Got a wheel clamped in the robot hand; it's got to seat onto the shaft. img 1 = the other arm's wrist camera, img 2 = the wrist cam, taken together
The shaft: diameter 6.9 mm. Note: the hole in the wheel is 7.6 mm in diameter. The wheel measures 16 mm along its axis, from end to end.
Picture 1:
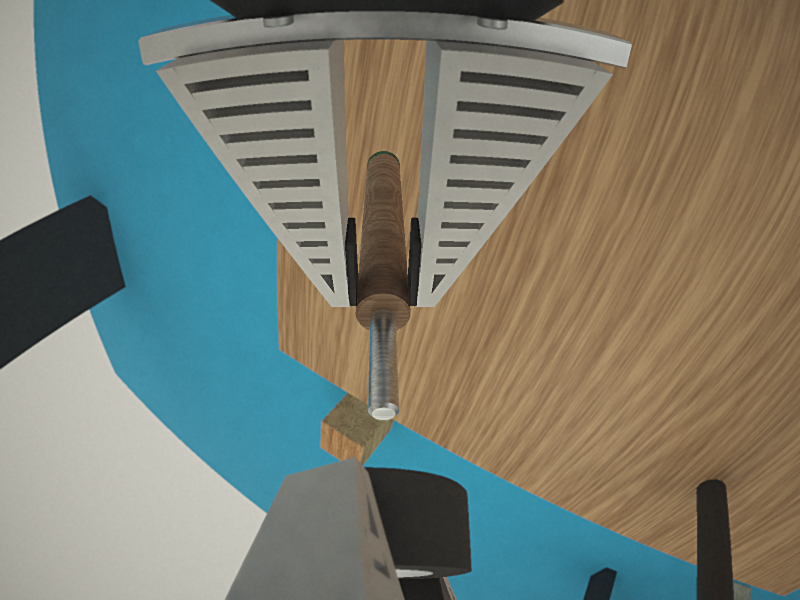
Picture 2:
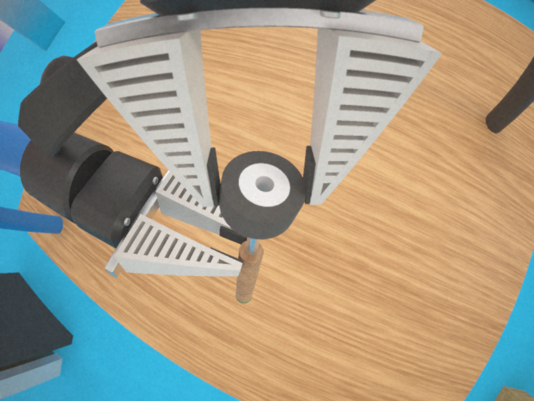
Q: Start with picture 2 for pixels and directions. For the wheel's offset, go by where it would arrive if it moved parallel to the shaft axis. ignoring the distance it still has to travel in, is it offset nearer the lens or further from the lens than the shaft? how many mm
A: nearer the lens, 1 mm
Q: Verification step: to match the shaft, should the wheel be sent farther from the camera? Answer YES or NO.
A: YES
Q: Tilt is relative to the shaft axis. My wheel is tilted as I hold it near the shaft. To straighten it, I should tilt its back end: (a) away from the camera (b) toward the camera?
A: a
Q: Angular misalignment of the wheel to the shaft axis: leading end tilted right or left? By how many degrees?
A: left, 5.1°
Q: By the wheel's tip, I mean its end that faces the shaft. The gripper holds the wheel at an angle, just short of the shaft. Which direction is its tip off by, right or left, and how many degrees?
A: Left, 5.1 degrees
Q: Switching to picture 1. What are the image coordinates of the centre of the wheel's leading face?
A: (378, 493)
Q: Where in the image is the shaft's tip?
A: (383, 414)
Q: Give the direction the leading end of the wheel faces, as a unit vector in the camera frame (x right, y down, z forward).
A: [0.01, -0.74, 0.68]
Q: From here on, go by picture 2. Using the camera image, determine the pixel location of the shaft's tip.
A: (255, 224)
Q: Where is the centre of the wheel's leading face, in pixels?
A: (257, 204)
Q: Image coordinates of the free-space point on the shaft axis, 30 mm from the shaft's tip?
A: (262, 187)
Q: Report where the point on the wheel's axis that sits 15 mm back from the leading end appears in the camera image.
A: (264, 185)
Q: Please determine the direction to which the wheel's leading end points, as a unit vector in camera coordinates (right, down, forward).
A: [-0.20, 0.51, 0.83]
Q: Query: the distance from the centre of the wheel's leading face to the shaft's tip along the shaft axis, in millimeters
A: 19 mm
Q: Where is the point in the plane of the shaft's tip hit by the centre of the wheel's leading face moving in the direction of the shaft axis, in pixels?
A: (254, 226)
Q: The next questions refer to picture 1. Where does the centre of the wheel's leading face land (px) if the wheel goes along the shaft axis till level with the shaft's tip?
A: (378, 412)
